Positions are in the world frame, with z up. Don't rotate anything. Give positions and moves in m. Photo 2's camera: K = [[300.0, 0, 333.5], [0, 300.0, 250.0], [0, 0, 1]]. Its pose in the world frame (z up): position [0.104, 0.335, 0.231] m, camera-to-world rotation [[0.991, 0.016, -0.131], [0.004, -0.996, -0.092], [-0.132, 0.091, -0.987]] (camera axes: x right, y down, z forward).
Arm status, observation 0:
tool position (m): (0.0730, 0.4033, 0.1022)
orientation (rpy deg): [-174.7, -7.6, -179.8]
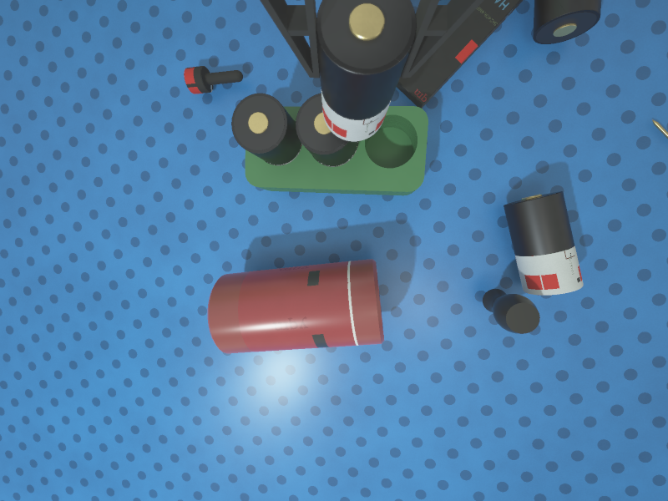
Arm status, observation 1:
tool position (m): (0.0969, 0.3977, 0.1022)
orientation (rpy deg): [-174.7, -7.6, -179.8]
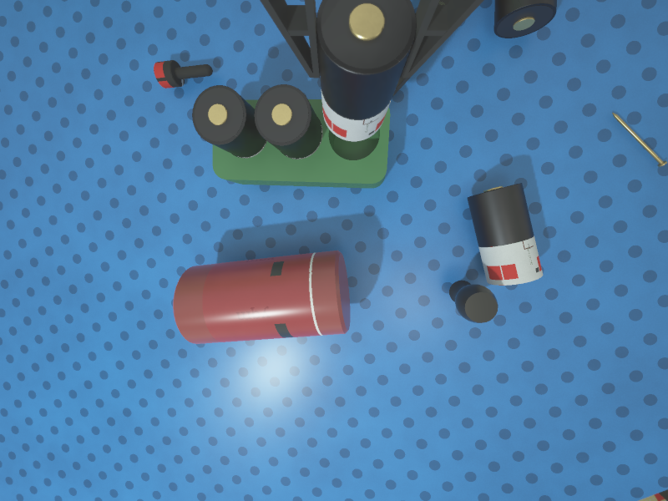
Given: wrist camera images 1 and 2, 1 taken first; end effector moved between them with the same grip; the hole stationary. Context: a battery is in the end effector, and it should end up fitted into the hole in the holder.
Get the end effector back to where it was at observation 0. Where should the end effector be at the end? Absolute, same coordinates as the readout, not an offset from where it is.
(0.0730, 0.4033, 0.1022)
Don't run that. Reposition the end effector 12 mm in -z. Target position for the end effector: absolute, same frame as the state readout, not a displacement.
(0.0969, 0.3977, 0.0902)
